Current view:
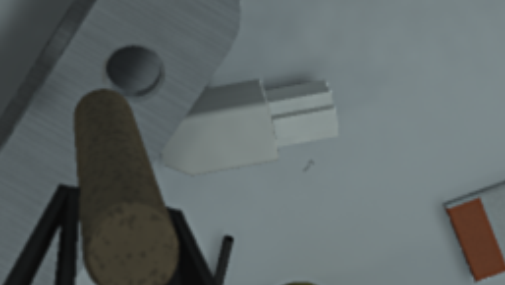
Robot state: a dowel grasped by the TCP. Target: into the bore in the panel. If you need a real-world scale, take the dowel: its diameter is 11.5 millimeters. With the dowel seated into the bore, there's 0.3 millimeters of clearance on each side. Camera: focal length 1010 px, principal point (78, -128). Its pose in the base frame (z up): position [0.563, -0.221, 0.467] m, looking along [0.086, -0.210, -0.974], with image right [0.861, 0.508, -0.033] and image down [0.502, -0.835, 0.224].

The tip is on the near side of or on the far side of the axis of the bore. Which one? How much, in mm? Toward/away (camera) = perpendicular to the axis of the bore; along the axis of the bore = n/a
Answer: 2 mm to the near side

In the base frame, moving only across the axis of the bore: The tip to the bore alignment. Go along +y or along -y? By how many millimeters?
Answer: 2 mm +y

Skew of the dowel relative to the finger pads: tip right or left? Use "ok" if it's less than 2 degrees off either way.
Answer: ok
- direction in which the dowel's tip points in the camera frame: [-0.02, 0.03, 1.00]

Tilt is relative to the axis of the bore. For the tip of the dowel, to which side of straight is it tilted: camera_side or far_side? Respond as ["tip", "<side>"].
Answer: ["tip", "far_side"]
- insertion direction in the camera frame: [0.03, -0.22, 0.97]
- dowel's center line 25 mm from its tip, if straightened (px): (101, 186)
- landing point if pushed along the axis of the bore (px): (104, 65)

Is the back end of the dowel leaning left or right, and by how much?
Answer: Right, 3°

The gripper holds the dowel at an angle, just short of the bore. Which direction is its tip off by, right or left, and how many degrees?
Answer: Left, 3 degrees

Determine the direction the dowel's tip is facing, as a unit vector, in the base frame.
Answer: [0.08, -0.24, -0.97]

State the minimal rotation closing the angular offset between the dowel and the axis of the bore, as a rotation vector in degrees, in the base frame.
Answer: [14, 5, 0]
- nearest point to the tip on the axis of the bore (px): (135, 126)
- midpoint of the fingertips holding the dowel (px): (116, 213)
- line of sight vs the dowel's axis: 12 degrees
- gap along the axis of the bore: 25 mm
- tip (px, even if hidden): (103, 117)

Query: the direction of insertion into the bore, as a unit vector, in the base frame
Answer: [0.00, 0.00, -1.00]
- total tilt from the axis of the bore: 15 degrees
